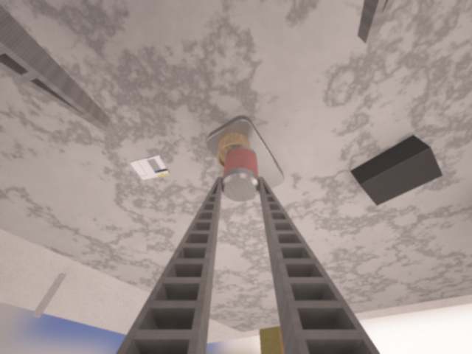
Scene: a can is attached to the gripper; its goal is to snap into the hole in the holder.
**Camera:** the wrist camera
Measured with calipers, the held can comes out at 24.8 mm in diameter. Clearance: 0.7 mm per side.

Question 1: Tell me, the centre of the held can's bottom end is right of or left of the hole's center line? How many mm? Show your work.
Leading end at [241, 157], hole at [234, 158]
Gap along the axis ≈ 5.1 mm
Pushed straight in, it lands at [241, 154]
Its miss has a component of 7.0 px right
Scale that way ≈ 1.21 px/mm
Offset = 7.0 / 1.21 = 5.8 mm
=> 5.8 mm right

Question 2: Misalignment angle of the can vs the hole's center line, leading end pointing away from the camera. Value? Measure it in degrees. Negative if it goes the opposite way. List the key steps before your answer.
If it were straight, the can would be seen about 35° from end-on
It's seen about 32° from end-on
Its back end leans 35 - 32 = 3° towards the camera, so its leading end points away from the camera
=> +3

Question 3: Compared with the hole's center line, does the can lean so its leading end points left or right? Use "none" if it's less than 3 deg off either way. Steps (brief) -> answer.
Leading end at [241, 157]
30 mm back along its center line: [240, 181]
If it were straight, that would be at [242, 183]
The difference has a component of 1.9 px left
At about 1.46 px/mm, that's 1.9 / 1.46 = 1.3 mm
Its back end leans asin(1.3 / 30) = 2° that way, so its leading end points right
=> none
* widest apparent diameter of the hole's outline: 31 px
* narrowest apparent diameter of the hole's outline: 26 px
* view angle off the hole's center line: 35 deg
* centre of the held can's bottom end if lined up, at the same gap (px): [234, 161]
